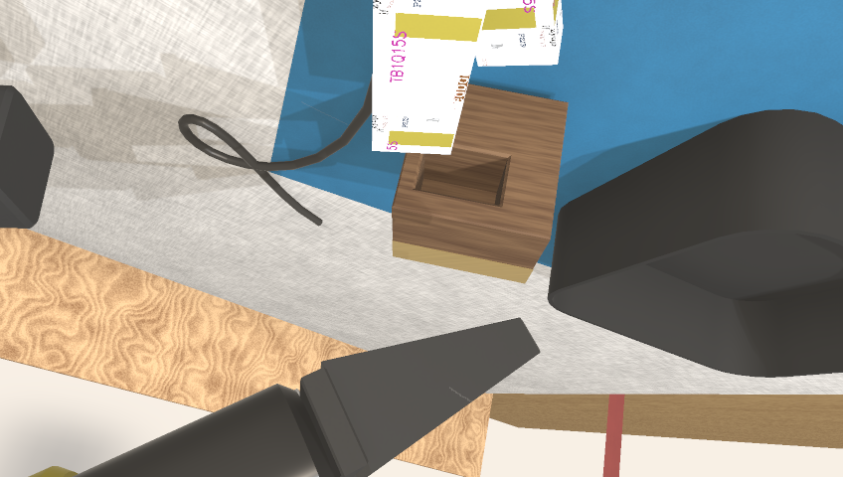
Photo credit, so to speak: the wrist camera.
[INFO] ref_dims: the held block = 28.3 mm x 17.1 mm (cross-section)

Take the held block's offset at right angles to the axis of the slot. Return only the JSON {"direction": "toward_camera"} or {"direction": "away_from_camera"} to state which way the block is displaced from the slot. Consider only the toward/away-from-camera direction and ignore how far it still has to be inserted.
{"direction": "away_from_camera"}
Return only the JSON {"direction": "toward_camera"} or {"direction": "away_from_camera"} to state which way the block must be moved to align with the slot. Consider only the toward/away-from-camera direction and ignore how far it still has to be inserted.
{"direction": "toward_camera"}
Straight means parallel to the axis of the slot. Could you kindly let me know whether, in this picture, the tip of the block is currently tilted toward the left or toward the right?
The tip is tilted toward the left.
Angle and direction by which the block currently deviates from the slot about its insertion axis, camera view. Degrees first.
11° counterclockwise
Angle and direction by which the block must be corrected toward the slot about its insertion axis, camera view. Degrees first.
11° clockwise
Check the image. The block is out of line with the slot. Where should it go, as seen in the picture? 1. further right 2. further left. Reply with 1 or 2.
1
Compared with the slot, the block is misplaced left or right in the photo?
Left
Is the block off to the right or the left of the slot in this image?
The left
